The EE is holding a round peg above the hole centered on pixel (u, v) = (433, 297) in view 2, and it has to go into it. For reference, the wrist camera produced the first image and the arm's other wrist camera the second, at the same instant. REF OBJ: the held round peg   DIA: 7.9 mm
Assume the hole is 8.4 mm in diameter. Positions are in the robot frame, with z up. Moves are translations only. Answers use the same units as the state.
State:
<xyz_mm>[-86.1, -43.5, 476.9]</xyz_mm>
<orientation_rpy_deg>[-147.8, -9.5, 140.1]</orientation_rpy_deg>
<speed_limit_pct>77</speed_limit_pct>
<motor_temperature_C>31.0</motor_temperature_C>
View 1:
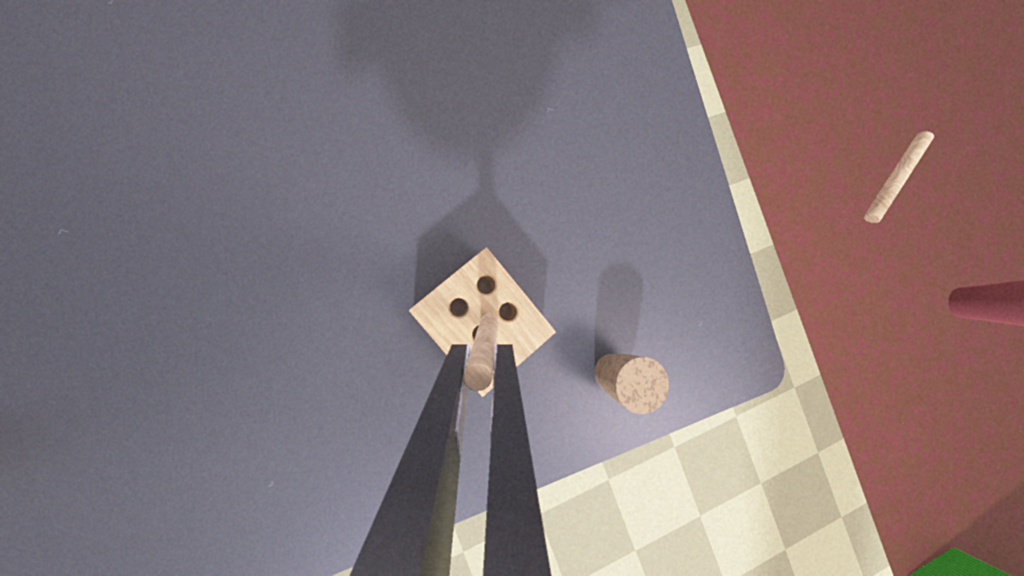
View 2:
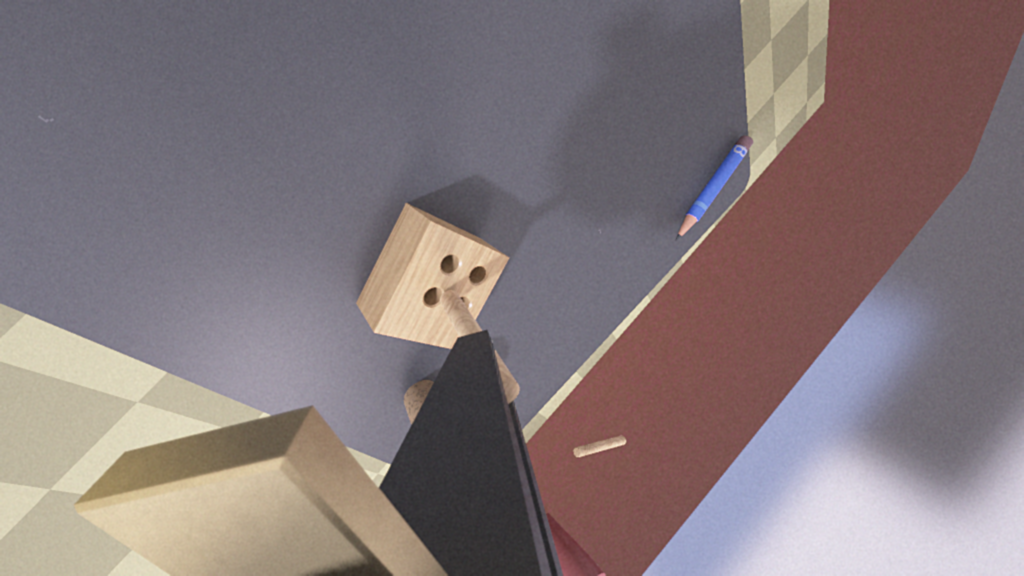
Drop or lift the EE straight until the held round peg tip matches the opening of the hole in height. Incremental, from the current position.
[0.0, 0.0, -1.9]
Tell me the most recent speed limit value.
77%
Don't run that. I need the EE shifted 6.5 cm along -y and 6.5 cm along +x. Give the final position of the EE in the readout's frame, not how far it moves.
[-21.1, -108.5, 476.9]
